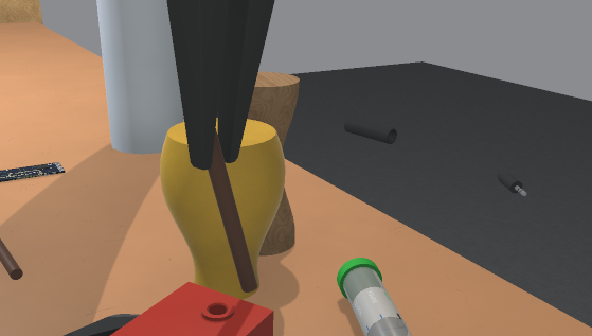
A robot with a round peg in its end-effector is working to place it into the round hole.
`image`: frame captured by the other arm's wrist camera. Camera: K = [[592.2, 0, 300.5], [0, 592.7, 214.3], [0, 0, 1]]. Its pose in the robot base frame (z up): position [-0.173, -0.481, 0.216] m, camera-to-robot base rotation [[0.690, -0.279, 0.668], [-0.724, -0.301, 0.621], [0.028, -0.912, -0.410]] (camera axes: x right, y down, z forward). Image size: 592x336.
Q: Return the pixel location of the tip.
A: (249, 287)
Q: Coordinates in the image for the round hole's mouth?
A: (217, 308)
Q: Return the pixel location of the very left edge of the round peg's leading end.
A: (241, 288)
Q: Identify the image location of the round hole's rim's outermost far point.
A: (218, 303)
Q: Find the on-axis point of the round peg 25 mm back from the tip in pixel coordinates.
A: (235, 235)
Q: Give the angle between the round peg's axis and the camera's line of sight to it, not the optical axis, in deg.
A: 54
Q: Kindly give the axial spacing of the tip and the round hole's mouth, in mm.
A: 2.4
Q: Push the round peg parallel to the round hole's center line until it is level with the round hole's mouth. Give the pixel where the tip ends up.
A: (249, 292)
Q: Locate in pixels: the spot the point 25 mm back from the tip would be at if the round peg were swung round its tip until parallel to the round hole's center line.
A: (249, 231)
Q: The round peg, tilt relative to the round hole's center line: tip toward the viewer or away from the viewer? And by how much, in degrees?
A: 6° away
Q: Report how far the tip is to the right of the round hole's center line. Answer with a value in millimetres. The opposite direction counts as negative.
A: +12.5
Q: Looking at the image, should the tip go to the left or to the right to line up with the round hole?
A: Left
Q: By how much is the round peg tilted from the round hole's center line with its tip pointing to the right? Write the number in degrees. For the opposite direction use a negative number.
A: +12
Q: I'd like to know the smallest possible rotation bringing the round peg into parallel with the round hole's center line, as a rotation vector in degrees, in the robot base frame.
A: [4, 13, 0]
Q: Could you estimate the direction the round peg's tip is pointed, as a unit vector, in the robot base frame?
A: [0.22, -0.06, -0.97]
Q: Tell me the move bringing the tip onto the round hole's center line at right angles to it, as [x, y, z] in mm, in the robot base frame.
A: [-16.7, -0.5, 0.0]
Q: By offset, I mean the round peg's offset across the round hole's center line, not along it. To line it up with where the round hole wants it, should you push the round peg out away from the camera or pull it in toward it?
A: Pull in
